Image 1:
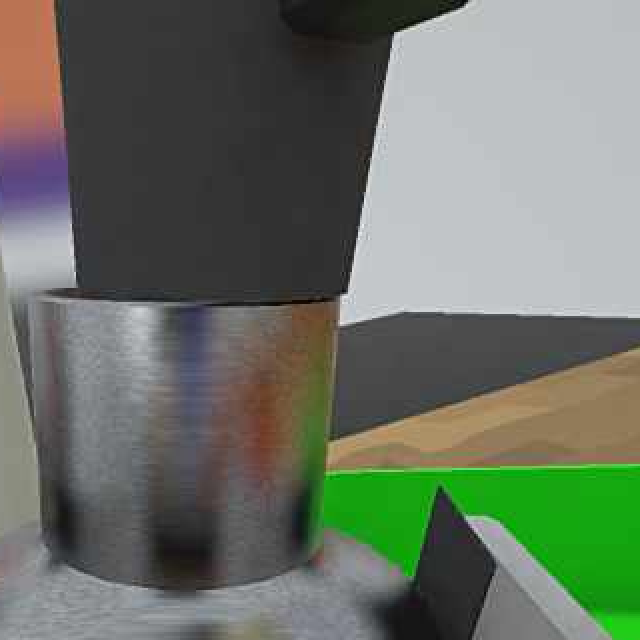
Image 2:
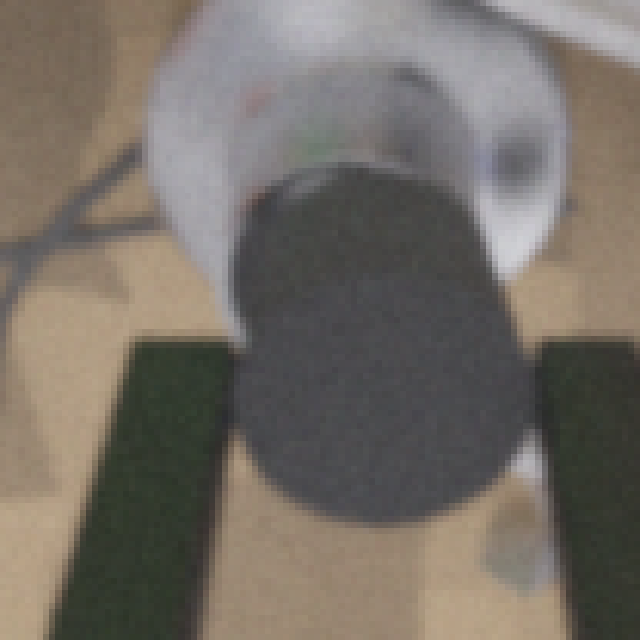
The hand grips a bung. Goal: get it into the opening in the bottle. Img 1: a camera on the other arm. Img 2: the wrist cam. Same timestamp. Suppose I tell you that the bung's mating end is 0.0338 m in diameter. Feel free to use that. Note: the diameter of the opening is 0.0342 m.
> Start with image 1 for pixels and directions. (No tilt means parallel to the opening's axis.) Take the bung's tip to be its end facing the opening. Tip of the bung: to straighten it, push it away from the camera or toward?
Toward
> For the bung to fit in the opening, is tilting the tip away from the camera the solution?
No
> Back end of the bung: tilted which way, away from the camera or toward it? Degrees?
Toward the camera, 2°
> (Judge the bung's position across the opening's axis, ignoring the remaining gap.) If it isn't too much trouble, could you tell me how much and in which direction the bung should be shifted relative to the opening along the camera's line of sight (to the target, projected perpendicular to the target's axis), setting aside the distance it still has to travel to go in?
2 mm away from the camera
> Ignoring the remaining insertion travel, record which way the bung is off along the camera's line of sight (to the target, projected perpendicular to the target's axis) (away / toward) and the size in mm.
Toward, 2 mm
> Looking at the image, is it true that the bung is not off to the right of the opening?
No
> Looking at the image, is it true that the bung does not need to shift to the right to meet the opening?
Yes
